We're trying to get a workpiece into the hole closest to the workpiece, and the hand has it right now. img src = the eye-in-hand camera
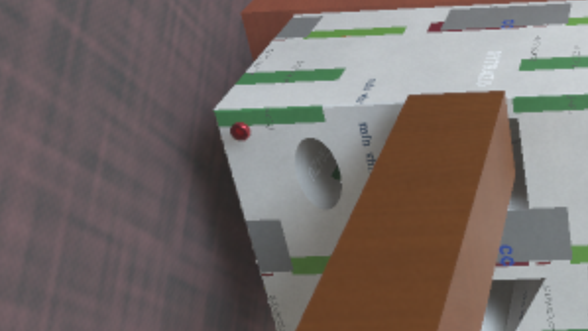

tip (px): [463, 135]
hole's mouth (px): [471, 167]
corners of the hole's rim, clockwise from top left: [411, 123], [518, 118], [529, 209], [427, 214]
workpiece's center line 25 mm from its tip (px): [443, 192]
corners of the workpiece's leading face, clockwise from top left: [408, 94], [505, 90], [515, 174], [423, 178]
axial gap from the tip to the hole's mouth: 2.9 mm
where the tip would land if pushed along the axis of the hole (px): [464, 129]
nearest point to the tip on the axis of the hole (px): [469, 173]
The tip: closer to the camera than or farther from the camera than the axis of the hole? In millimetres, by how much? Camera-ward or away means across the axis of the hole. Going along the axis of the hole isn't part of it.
9.4 mm closer
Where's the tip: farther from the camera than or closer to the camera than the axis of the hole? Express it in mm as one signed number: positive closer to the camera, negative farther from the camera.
9.4
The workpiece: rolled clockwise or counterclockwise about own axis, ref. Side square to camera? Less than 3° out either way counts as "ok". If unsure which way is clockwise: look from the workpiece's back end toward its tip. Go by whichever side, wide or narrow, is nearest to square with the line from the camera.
counterclockwise
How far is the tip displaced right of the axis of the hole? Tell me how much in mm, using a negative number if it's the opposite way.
-4.2
